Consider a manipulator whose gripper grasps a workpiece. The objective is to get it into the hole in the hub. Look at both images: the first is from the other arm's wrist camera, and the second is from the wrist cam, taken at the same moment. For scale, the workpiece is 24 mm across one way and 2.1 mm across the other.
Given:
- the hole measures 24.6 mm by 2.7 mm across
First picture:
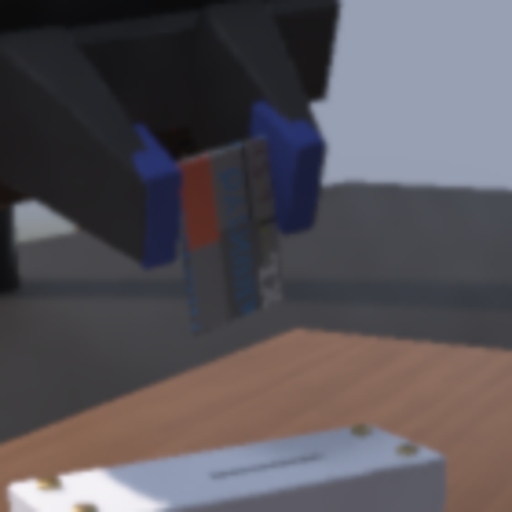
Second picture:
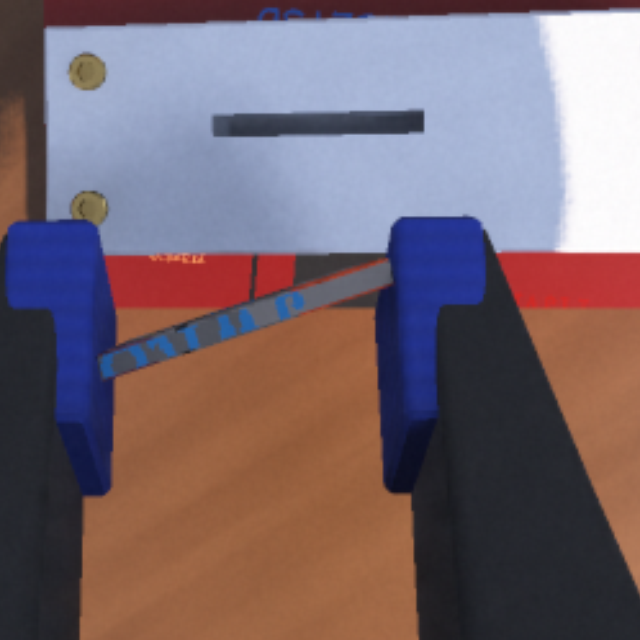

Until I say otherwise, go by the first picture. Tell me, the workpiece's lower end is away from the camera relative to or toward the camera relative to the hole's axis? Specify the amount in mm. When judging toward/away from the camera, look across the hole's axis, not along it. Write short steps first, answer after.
Leading end at [240, 315], hole at [268, 466]
Gap along the axis ≈ 24.7 mm
Pushed straight in, it lands at [242, 437]
Its miss has a component of 29.0 px away from the camera
Scale that way ≈ 1.49 px/mm
Offset = 29.0 / 1.49 = 19.5 mm
So: Away, 19.5 mm

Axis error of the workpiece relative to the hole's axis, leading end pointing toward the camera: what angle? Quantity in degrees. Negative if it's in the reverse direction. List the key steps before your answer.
If it were straight, the workpiece would be seen about 79° from end-on
It's seen about 72° from end-on
Its tail end leans 79 - 72 = 7° toward the camera, so its leading end points away from the camera
So: -7

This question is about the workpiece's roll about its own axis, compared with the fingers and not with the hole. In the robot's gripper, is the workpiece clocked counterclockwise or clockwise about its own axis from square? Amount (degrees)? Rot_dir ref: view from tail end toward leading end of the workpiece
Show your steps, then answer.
Across its leading end, its midline runs from [196, 334] to [280, 297]
Square in the fingers, that would run from [185, 330] to [292, 301]
So it's rolled about 18° counterclockwise
So: Counterclockwise, 18°

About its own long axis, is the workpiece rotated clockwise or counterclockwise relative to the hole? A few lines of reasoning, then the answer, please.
Across its leading end, its midline runs from [196, 334] to [280, 297]
Matched to the hole, that would run from [185, 330] to [292, 301]
So it's rolled about 18° counterclockwise
So: Counterclockwise

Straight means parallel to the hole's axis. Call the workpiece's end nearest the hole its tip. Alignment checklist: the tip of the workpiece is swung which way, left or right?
right

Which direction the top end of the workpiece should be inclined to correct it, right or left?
It should be inclined to the right.
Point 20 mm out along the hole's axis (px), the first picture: [267, 361]
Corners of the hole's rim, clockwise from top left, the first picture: [206, 474], [320, 454], [328, 457], [213, 478]
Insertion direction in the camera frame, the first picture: [-0.01, 0.95, 0.31]
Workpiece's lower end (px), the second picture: [245, 312]
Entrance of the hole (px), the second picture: [317, 123]
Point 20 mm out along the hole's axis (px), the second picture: [298, 116]
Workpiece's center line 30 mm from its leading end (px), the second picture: [245, 319]
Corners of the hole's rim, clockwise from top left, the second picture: [212, 114], [424, 109], [424, 133], [212, 137]
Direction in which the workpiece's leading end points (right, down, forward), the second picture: [0.01, 0.08, 1.00]
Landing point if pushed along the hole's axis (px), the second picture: [276, 293]

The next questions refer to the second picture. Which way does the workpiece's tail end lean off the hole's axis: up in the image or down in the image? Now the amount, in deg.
Up, 4°

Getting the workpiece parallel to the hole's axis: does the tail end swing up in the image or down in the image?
Down
